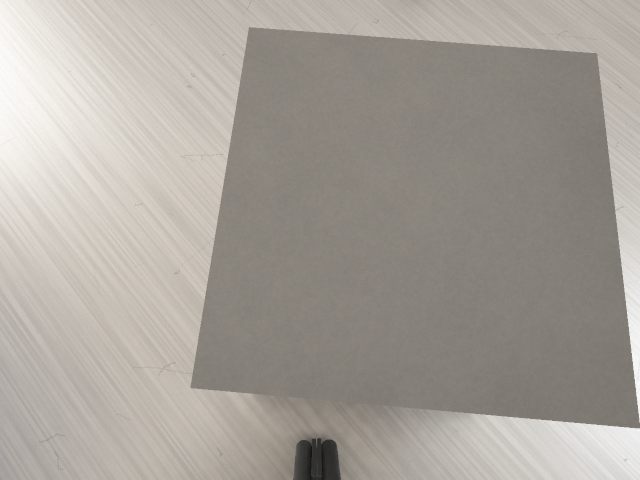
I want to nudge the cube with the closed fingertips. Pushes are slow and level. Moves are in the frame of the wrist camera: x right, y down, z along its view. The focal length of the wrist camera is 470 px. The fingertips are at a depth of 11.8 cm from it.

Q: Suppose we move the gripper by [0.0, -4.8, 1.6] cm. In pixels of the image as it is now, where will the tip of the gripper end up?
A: [317, 270]

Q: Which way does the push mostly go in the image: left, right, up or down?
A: up

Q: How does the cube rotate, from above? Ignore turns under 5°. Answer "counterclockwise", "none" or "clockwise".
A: clockwise

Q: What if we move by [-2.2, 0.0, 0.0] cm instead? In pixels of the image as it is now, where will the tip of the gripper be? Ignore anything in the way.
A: [229, 467]
